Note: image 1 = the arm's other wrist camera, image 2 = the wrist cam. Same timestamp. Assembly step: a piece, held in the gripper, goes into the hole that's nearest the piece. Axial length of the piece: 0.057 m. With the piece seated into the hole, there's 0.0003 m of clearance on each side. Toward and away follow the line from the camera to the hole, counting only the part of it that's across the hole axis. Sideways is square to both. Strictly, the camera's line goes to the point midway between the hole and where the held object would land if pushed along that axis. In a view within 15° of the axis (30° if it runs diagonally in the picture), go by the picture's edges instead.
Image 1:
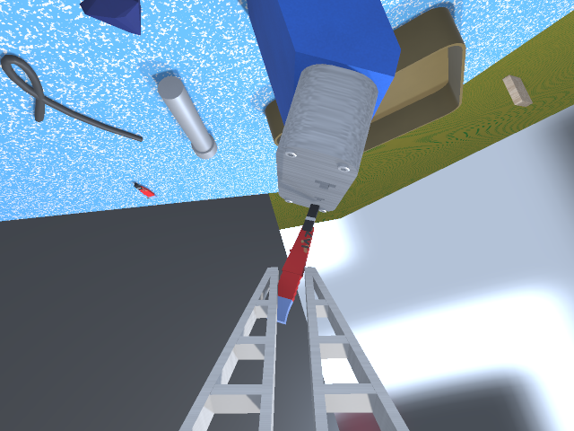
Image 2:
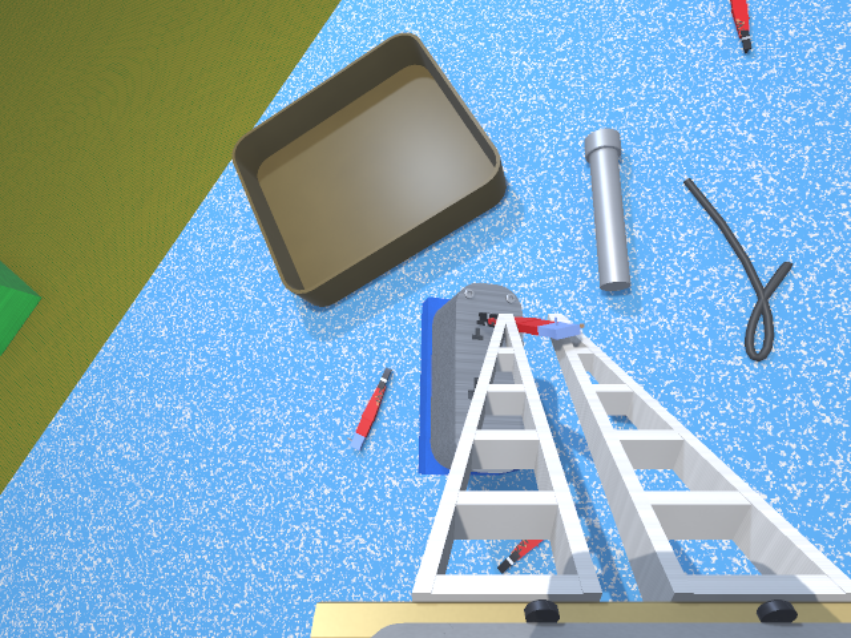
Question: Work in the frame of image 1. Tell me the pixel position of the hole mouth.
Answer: (319, 199)

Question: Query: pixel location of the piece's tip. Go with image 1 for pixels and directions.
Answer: (315, 206)

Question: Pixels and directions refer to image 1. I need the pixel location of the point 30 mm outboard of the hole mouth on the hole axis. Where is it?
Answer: (301, 261)

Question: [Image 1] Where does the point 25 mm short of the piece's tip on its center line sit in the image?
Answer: (300, 251)

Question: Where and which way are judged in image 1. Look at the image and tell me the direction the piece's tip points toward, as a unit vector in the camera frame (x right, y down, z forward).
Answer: [0.32, -0.81, 0.49]

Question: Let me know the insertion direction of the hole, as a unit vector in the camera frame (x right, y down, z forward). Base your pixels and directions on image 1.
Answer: [0.28, -0.94, 0.20]

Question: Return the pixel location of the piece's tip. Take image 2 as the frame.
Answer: (480, 317)

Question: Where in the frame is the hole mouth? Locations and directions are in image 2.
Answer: (477, 333)

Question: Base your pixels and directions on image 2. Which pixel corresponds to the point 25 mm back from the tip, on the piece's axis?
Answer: (512, 322)

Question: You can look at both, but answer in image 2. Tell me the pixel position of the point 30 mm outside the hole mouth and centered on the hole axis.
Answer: (512, 313)

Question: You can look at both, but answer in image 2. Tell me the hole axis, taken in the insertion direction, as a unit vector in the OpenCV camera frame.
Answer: [-0.29, 0.25, 0.92]

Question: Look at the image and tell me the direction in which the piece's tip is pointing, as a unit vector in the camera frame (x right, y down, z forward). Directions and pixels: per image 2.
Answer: [-0.33, -0.07, 0.94]

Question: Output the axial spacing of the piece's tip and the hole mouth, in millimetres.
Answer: 3

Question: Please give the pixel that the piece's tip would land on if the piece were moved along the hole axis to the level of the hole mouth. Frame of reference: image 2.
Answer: (478, 319)

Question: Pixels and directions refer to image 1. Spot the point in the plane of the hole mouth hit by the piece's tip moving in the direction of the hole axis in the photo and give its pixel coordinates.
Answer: (317, 202)

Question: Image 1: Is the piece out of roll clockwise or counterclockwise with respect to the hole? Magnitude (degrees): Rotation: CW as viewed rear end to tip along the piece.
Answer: Unclear from this view: somewhere between 2° counterclockwise and 31° counterclockwise. A closer look or another angle would help.

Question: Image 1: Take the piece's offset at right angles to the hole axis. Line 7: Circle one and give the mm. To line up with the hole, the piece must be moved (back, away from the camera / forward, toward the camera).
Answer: Forward, toward the camera, 6 mm

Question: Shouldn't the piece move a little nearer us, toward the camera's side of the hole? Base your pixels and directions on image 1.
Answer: Yes

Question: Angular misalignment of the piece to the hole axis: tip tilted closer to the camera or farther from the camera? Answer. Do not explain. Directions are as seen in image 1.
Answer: Farther

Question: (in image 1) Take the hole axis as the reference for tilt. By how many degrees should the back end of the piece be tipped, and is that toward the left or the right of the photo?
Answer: 3°, toward the right.

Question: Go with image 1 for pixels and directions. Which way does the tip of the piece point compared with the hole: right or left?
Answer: Right

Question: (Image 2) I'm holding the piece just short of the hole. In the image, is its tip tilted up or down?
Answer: Up

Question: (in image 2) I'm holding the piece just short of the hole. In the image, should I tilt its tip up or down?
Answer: Down
